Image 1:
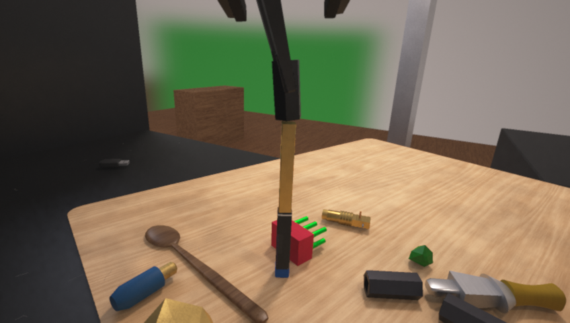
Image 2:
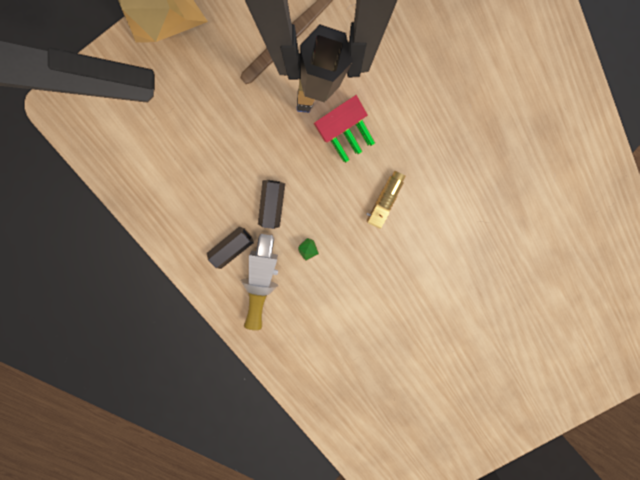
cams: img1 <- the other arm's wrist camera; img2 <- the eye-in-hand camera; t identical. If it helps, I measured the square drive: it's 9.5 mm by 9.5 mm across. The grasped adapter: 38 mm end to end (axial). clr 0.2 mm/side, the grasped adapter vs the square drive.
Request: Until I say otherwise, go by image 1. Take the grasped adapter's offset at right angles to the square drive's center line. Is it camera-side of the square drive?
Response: No.

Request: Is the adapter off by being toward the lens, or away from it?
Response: Away from the lens, 4.5 mm.

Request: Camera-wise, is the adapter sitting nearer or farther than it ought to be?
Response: farther

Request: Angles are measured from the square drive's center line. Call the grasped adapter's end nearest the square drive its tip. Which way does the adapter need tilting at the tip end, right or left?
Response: Left

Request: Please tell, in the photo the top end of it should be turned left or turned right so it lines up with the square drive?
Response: right

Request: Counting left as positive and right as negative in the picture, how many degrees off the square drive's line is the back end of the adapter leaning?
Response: 5°
